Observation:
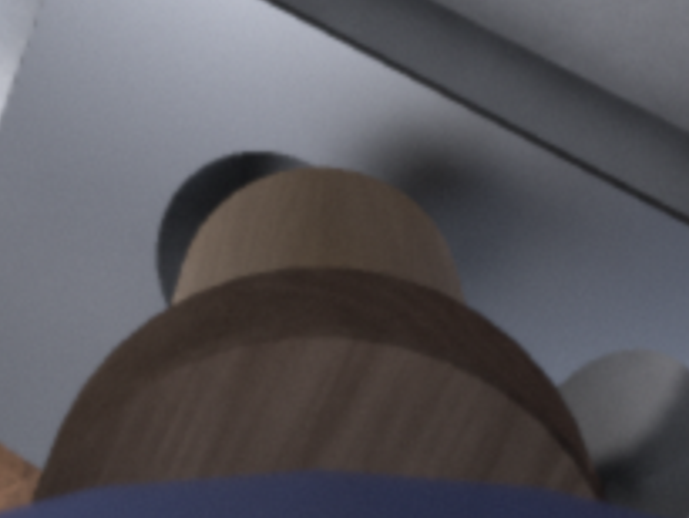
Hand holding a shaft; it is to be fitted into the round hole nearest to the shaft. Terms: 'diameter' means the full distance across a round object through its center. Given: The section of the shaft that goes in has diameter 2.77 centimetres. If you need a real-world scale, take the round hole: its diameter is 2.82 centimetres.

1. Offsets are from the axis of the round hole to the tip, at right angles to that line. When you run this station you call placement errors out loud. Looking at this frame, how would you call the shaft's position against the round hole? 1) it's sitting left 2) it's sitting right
2
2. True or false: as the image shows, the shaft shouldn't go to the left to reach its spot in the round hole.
False
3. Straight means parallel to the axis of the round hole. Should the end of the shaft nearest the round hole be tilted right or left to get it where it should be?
right
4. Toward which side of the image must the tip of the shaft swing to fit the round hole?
Right
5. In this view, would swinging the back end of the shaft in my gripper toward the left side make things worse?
No
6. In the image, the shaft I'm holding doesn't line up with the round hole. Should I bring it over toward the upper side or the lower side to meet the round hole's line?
lower
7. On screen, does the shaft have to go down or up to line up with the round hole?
Down
